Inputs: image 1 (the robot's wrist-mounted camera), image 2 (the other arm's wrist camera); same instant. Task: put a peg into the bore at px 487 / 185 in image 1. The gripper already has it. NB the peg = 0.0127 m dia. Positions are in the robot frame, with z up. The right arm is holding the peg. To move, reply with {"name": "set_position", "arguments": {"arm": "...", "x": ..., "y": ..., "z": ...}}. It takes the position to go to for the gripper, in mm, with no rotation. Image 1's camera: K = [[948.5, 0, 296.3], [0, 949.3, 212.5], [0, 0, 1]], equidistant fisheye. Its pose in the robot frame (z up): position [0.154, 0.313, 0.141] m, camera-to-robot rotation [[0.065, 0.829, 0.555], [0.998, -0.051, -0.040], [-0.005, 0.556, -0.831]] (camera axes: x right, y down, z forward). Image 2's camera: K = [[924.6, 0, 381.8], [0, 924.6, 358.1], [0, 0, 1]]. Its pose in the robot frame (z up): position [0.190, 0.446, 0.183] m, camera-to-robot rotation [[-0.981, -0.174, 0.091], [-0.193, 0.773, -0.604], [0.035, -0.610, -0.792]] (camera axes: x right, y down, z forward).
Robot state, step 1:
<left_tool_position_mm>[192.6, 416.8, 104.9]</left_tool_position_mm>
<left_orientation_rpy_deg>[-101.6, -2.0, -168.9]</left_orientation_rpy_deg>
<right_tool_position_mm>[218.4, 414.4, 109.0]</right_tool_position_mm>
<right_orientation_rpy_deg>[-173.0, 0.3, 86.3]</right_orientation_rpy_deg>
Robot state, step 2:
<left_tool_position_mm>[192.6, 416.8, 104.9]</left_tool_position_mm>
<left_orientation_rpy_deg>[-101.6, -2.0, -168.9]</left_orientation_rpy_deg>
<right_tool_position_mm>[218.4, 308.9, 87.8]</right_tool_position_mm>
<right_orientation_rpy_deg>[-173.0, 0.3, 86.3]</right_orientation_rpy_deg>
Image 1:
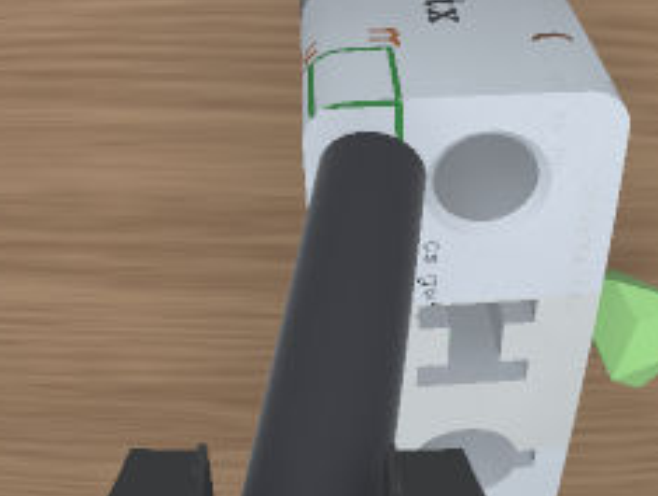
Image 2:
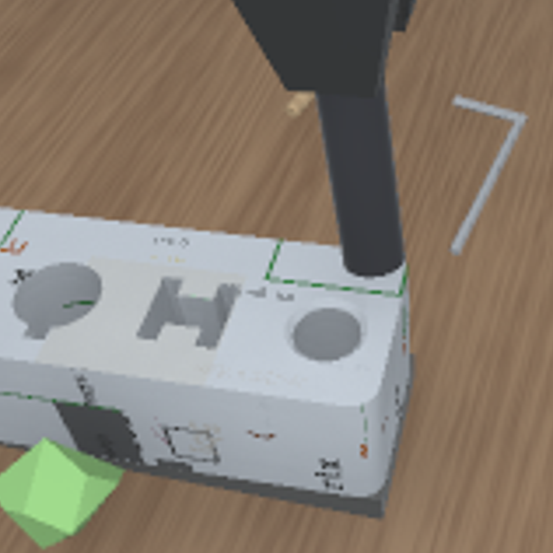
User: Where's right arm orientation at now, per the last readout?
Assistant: [-173.0, 0.3, 86.3]

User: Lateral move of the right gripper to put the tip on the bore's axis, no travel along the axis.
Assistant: {"name": "set_position", "arguments": {"arm": "right", "x": 225.3, "y": 323.8, "z": 87.3}}
